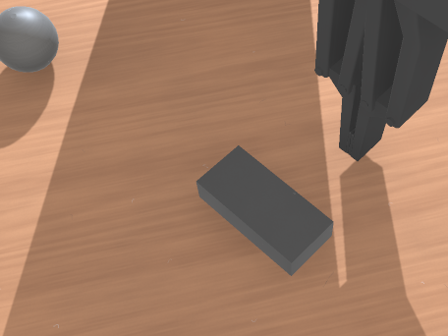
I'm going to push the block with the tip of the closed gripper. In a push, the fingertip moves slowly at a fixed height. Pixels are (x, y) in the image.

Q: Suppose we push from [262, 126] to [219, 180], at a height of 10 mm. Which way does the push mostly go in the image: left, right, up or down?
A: down

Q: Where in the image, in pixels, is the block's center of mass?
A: [264, 208]

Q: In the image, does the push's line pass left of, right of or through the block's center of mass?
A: Left of it

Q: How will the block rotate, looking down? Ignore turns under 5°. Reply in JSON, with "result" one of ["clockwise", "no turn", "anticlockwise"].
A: {"result": "anticlockwise"}
